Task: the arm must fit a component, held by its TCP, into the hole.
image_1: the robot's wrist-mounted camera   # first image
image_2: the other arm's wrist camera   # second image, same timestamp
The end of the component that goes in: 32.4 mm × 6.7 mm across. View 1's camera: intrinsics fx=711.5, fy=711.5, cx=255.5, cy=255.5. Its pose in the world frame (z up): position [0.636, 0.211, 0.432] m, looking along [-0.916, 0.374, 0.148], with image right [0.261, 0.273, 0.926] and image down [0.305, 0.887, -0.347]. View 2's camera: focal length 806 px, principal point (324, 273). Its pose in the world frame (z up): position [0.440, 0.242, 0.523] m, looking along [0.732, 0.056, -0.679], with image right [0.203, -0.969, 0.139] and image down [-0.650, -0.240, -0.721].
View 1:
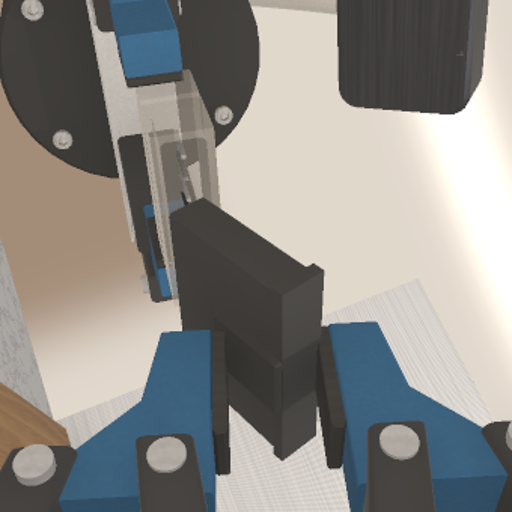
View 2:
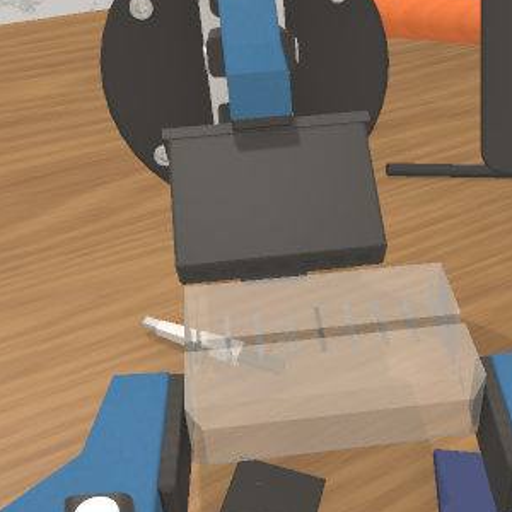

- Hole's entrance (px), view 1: (192, 225)
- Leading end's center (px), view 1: (194, 287)
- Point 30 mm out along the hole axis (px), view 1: (230, 349)
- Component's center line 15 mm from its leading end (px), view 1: (255, 336)
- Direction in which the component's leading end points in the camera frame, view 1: [-0.65, -0.46, 0.60]
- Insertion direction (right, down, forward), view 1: [-0.24, -0.61, 0.75]
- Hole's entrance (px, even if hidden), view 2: (314, 302)
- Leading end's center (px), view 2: (282, 266)
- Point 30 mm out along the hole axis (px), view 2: (292, 189)
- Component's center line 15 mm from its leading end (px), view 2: (272, 183)
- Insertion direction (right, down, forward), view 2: [0.14, 0.62, -0.77]
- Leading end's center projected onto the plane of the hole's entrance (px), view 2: (290, 316)
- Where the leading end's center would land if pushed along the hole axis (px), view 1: (182, 243)
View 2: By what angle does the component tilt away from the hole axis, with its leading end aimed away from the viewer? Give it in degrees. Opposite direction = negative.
26.6
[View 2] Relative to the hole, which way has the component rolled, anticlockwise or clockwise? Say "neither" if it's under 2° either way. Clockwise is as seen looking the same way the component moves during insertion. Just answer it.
neither
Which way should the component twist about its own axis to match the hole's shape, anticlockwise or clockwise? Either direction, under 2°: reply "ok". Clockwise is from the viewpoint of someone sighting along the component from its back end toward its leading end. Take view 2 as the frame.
ok
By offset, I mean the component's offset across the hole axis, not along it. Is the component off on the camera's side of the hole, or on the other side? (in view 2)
the other side
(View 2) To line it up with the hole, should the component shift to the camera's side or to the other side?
the camera's side
